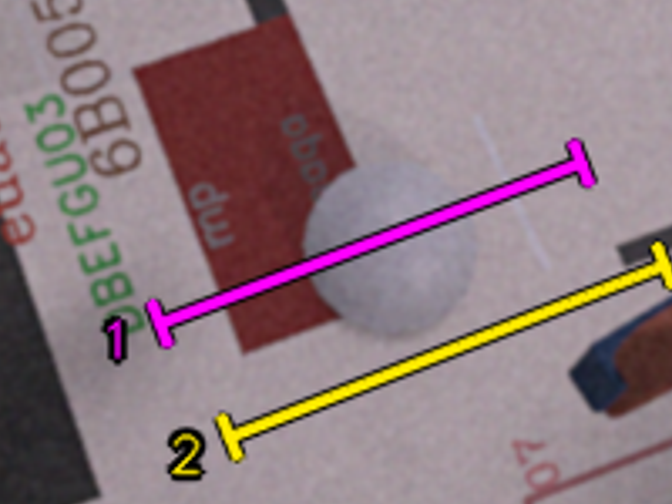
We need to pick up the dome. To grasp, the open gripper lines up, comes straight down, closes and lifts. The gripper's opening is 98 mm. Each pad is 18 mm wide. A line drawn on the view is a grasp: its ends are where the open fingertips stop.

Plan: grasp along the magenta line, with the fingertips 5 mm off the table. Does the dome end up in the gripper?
Yes
